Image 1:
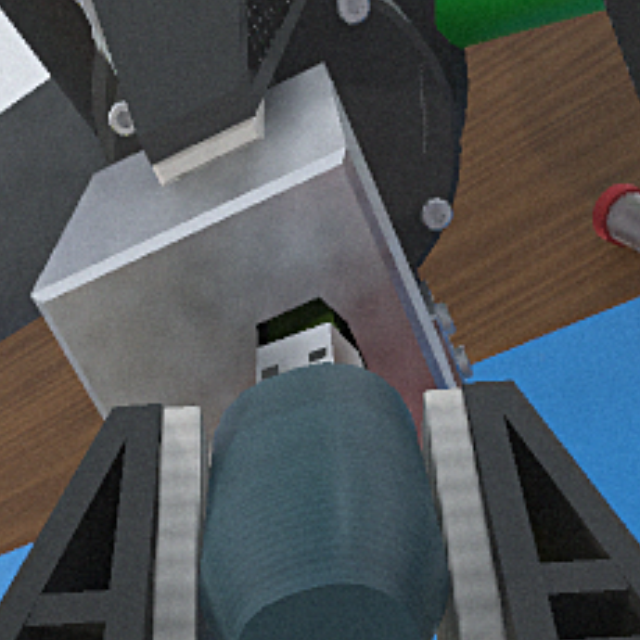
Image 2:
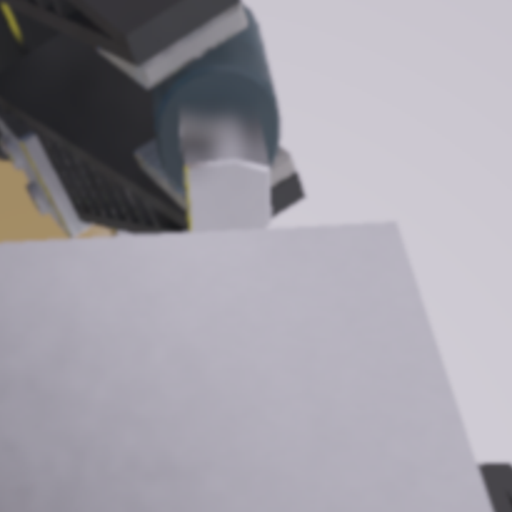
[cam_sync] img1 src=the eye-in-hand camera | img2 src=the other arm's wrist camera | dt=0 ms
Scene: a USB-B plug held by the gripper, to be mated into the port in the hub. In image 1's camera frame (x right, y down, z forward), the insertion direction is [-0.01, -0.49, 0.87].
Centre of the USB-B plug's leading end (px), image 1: [310, 377]
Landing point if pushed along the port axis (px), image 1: [304, 301]
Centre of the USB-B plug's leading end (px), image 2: [229, 203]
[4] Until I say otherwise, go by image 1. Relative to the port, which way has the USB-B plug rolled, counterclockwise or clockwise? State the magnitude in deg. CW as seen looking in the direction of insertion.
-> Clockwise, 3.7°
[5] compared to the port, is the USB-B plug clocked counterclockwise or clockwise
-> clockwise
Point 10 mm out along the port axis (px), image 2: [187, 267]
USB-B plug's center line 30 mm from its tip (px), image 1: [324, 599]
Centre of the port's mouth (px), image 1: [306, 349]
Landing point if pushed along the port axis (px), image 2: [247, 319]
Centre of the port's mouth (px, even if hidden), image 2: [194, 339]
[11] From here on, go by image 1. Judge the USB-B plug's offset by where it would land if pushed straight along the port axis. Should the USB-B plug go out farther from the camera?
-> Yes
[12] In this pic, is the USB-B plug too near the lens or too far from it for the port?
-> Too near
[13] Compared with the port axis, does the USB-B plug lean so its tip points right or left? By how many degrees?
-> Right, 0.4°
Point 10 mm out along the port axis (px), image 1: [309, 394]
